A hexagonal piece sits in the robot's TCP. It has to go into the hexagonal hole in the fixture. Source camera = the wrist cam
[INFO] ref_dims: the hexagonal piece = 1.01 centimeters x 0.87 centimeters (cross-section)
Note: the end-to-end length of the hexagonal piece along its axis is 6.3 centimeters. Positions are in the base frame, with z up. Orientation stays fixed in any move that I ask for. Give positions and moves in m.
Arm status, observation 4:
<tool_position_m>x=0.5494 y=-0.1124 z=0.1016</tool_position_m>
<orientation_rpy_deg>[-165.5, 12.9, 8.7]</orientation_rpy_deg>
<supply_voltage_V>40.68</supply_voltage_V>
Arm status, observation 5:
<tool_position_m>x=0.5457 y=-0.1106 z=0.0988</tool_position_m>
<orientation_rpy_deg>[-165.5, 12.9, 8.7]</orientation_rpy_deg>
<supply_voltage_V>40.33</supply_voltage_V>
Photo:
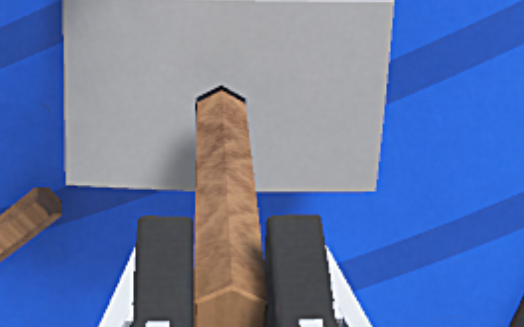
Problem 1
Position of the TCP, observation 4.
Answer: x=0.5494 y=-0.1124 z=0.1016
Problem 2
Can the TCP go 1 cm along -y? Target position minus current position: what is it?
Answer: x=0.0000 y=-0.0100 z=0.0000
